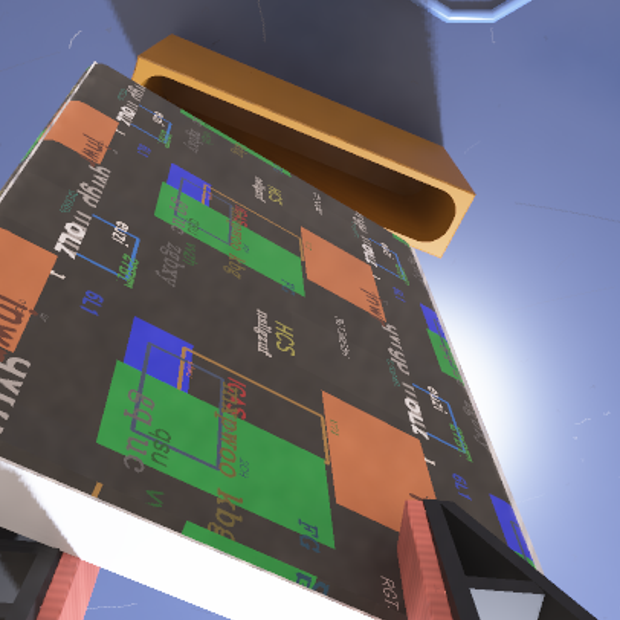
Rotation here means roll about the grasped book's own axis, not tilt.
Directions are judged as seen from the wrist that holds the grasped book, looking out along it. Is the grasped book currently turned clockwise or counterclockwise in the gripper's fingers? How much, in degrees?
28° clockwise

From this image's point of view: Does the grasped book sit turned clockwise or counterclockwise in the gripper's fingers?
clockwise

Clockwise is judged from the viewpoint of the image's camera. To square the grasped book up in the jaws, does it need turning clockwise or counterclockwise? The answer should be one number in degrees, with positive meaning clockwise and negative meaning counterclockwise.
-28
